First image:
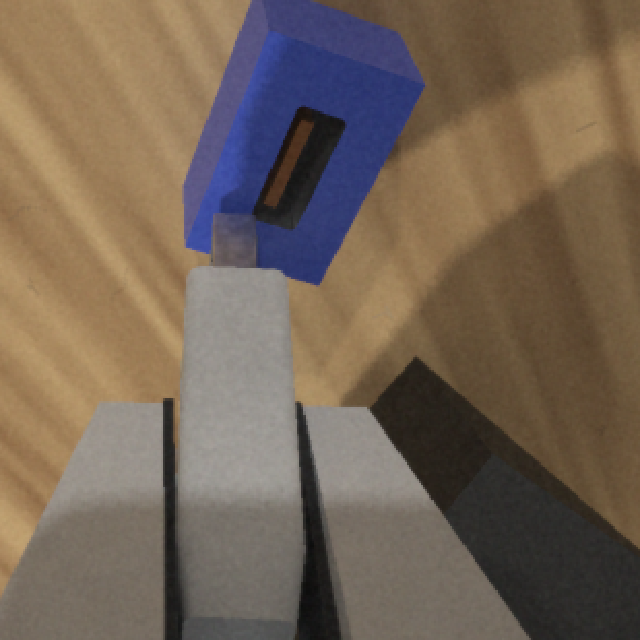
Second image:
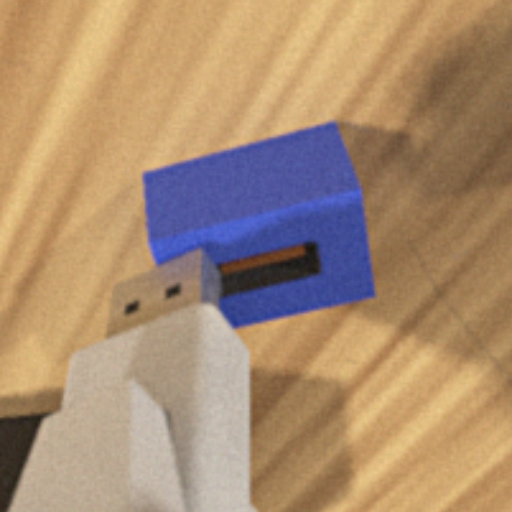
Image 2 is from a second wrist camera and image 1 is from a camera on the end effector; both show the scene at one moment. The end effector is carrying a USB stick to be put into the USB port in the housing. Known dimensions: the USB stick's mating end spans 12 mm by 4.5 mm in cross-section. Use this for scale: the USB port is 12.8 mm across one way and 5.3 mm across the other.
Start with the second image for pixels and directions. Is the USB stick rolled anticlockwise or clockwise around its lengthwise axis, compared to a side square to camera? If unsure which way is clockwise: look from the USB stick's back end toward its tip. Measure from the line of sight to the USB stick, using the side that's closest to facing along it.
anticlockwise
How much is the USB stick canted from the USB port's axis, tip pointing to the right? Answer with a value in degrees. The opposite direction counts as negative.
8
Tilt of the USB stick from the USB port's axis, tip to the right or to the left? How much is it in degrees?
8° right
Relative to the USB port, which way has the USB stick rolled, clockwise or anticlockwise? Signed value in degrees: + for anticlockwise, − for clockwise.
17
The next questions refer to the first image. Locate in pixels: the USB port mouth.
(296, 171)
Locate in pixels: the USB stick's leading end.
(229, 258)
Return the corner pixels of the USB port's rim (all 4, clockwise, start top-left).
(299, 104), (348, 121), (294, 231), (249, 218)
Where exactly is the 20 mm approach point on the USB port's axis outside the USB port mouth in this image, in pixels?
(320, 278)
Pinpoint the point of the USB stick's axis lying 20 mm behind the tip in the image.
(230, 391)
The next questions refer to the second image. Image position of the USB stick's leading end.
(166, 278)
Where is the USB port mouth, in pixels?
(264, 270)
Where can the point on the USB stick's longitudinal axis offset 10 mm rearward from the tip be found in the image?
(160, 340)
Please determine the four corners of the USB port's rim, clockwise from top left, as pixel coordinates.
(206, 266), (317, 239), (323, 274), (215, 299)
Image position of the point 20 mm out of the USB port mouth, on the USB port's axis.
(293, 396)
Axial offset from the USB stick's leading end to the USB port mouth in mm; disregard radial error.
0.9 mm
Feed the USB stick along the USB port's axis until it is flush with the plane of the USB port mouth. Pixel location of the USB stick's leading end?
(165, 273)
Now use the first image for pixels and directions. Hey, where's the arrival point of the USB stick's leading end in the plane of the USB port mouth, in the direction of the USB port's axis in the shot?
(229, 253)
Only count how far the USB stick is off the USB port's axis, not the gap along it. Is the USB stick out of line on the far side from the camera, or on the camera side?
On the far side from the camera, 8.0 mm.
